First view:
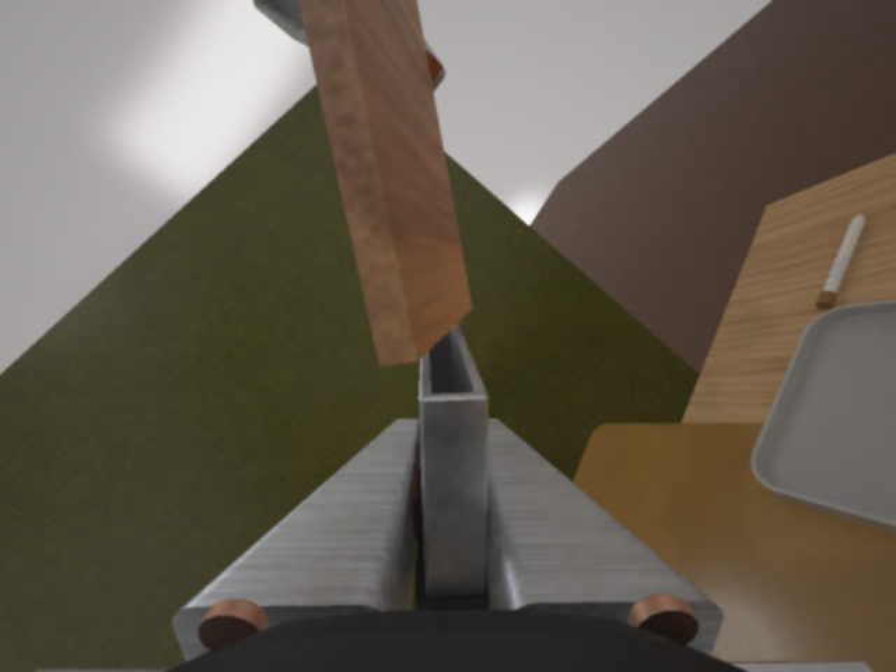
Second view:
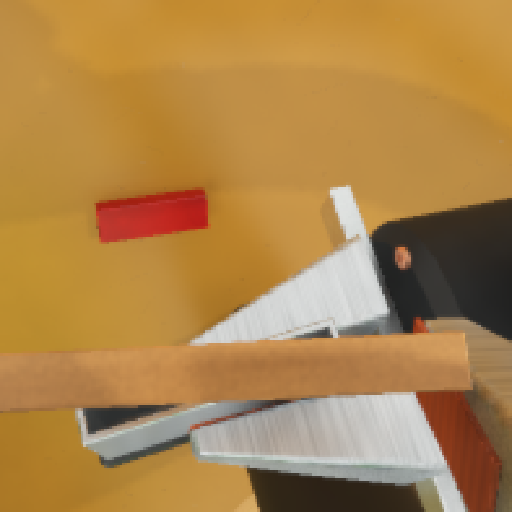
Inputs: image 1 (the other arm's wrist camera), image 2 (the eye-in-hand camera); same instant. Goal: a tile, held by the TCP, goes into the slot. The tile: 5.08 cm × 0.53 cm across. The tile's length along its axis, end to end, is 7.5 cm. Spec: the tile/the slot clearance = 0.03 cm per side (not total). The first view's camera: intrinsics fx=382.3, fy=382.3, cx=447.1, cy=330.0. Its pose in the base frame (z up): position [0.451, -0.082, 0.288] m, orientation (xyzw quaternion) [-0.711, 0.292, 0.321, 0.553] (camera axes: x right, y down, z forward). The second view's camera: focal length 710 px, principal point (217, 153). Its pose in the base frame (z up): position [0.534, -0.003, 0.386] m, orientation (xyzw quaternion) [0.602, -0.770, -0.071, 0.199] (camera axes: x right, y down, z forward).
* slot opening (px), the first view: (444, 344)
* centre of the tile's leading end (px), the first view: (441, 328)
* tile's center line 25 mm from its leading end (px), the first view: (415, 196)
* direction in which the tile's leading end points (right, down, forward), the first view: [0.19, 0.97, 0.15]
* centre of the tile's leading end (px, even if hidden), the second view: (220, 376)
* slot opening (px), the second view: (212, 378)
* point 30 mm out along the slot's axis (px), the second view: (209, 342)
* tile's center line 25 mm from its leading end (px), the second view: (215, 375)
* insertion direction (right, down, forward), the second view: [0.01, 0.47, 0.88]
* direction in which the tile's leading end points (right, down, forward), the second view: [0.04, 0.30, 0.95]
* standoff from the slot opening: 3.4 mm
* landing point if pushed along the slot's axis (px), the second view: (220, 379)
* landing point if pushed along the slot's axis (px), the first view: (441, 345)
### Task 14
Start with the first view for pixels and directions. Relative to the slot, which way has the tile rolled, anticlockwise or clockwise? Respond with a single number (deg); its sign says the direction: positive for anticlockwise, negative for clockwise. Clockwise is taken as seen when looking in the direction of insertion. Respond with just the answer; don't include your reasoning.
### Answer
-15
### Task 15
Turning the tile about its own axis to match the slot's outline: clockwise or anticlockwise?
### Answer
anticlockwise
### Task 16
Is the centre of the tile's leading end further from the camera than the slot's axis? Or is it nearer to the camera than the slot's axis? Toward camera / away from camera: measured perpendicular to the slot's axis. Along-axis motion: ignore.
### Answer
nearer
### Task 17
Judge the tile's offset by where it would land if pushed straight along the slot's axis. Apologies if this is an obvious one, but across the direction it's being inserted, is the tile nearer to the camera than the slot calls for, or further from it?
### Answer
nearer
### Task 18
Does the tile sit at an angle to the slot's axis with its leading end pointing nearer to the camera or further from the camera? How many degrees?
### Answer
4° nearer
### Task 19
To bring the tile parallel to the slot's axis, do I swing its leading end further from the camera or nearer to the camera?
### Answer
further
